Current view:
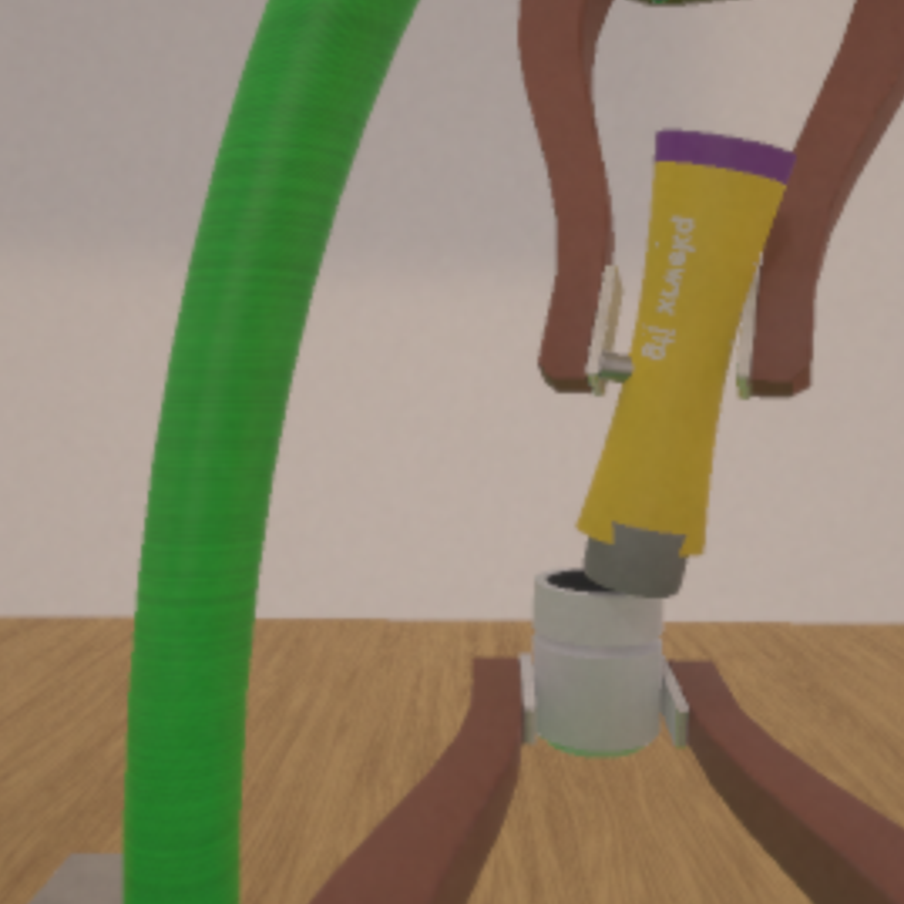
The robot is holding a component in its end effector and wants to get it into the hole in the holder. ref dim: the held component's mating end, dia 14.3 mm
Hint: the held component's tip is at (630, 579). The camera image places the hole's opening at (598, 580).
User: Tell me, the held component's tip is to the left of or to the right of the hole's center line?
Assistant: Right
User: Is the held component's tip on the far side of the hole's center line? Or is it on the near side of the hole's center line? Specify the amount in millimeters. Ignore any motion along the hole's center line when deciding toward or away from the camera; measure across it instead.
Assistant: Unclear from this view: probably between 9.0 mm to the near side and 1.0 mm to the far side. I'd look again from closer, or from another side.
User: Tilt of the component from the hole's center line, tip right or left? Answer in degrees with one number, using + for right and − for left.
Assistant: -10
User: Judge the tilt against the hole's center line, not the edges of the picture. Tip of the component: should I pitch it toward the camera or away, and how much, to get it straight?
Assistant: Toward, 5°
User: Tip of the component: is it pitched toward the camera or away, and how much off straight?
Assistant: Away, 5°
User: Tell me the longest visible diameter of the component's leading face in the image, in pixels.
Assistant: 96 px
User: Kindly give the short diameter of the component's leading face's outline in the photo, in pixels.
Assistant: 28 px
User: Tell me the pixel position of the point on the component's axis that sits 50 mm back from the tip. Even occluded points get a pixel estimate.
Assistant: (708, 225)
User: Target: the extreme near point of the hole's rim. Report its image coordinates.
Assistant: (597, 592)
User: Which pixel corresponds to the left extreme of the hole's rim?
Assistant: (545, 578)
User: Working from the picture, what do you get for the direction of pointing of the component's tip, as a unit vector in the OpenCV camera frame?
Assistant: [-0.18, 0.97, 0.19]
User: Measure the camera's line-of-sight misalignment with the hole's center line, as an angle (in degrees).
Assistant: 77°
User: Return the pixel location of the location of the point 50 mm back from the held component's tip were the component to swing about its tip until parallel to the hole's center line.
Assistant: (640, 223)
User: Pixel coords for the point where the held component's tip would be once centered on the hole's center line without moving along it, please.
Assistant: (598, 570)
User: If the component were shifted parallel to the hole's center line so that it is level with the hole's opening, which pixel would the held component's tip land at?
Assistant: (630, 590)
